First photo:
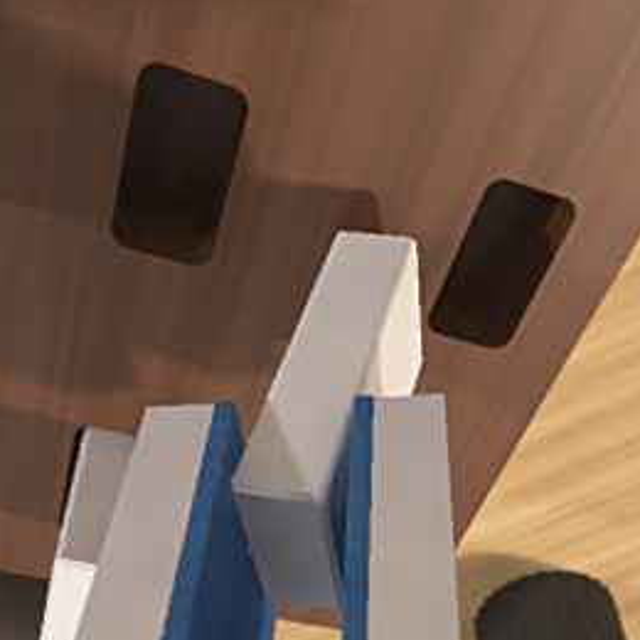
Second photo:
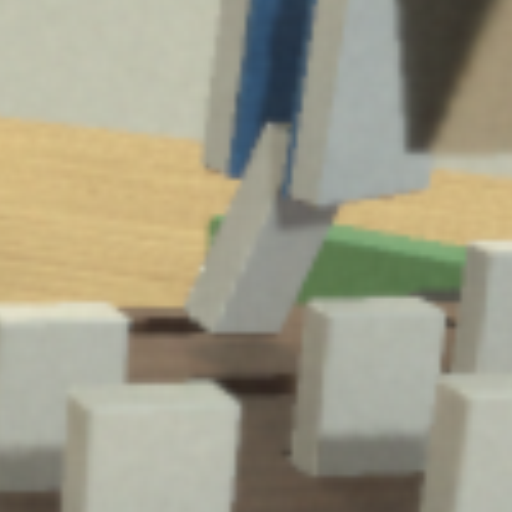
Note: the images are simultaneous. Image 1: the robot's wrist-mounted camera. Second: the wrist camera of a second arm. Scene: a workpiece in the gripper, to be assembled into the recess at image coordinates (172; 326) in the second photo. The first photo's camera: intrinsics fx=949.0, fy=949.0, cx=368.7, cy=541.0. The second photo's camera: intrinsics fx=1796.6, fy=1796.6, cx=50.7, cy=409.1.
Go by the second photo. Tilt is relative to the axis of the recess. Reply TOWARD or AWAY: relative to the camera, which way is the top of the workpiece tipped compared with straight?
TOWARD
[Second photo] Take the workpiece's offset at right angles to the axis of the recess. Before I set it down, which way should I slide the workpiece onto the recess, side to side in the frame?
Left
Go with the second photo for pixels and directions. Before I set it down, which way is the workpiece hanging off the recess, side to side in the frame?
Right
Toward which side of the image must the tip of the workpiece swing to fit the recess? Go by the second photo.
Right
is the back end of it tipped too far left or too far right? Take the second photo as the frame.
right
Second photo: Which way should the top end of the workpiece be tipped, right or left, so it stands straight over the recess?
It should be tipped left.
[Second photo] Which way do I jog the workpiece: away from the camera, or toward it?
away
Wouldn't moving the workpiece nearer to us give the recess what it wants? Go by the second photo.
No
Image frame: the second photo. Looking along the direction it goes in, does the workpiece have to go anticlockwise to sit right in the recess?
No
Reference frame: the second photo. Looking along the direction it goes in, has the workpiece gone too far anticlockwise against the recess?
Yes
